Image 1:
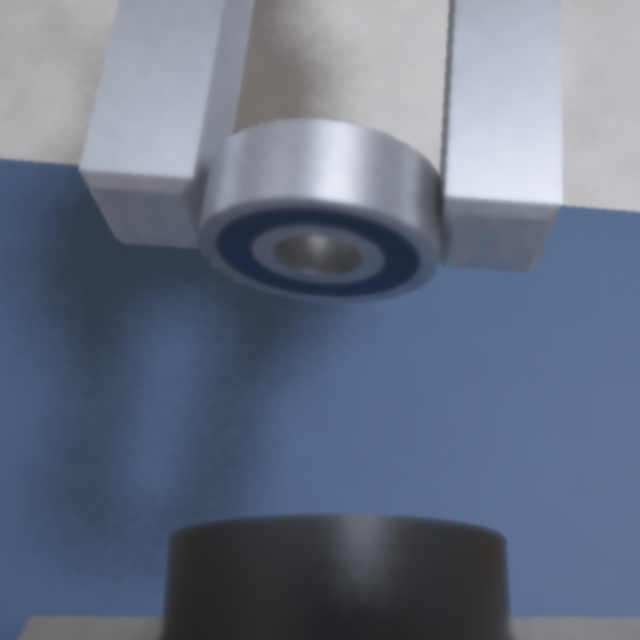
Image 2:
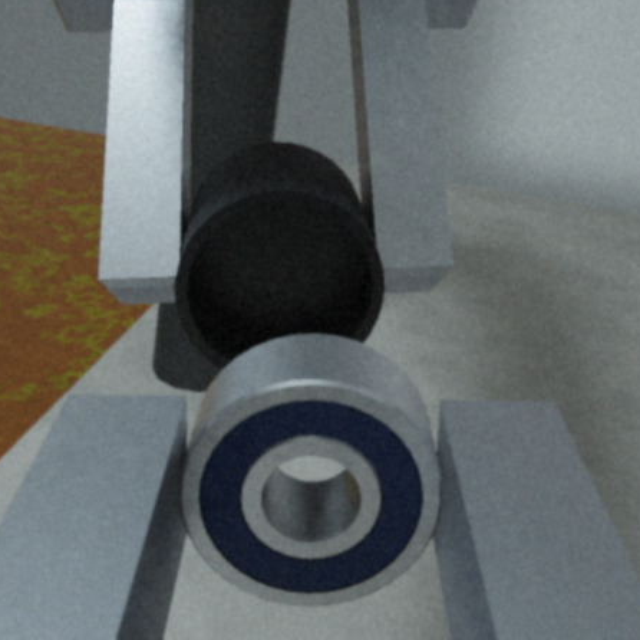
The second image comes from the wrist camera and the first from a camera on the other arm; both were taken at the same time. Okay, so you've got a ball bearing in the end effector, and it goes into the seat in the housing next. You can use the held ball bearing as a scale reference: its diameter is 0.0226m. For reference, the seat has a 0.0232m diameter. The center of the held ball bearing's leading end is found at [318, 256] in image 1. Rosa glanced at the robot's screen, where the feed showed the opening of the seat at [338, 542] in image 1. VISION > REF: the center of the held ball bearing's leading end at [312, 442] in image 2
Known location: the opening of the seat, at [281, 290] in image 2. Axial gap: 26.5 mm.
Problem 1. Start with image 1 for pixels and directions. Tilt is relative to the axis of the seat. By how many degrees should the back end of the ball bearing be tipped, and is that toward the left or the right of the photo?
4.6°, toward the left.

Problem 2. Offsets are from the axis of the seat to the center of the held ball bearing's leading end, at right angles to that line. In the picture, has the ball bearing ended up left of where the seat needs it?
Yes

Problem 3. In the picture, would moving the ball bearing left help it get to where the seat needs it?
No

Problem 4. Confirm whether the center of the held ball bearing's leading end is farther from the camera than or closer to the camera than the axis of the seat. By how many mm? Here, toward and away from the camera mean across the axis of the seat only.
3.2 mm farther

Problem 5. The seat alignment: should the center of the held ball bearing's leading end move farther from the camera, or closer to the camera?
closer
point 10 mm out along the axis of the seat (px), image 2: [283, 329]
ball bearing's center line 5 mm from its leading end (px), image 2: [311, 477]
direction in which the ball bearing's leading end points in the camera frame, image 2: [-0.02, -0.24, 0.97]
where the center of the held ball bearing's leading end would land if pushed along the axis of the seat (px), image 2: [298, 312]
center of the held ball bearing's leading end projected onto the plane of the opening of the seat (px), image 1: [311, 548]

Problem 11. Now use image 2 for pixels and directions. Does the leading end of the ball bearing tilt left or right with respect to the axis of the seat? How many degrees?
4.6° right

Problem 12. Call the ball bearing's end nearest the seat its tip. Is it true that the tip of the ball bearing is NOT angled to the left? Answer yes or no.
yes

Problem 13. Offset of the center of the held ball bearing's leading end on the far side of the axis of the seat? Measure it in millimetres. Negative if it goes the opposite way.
3.3
